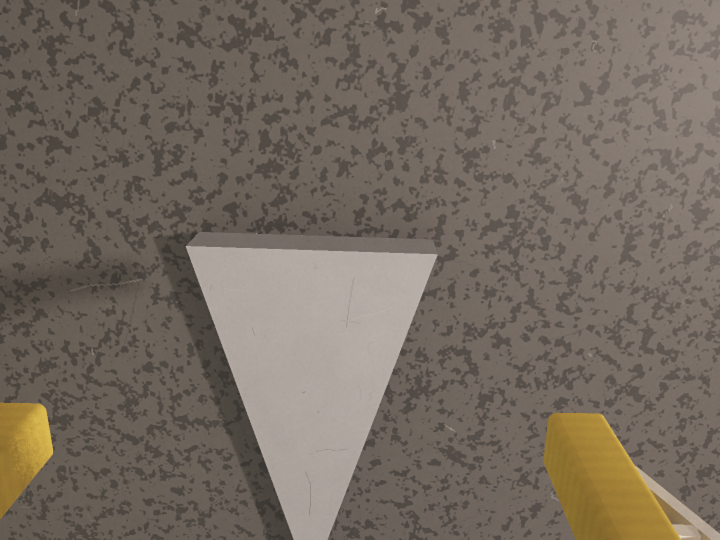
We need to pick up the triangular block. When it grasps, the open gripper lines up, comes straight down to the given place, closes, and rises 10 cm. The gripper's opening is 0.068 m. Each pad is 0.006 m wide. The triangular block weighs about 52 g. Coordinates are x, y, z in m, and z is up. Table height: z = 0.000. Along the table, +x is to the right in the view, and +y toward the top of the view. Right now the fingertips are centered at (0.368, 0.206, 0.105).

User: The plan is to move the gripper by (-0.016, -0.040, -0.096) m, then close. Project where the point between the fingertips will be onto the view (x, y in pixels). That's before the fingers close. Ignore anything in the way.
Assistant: (284, 369)

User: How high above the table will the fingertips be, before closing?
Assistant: 0.009 m

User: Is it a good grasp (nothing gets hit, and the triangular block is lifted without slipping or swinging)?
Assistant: Yes

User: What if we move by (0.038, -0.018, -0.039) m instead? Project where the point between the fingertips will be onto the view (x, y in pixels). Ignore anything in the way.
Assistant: (510, 404)

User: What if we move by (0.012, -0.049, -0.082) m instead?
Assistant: (378, 422)
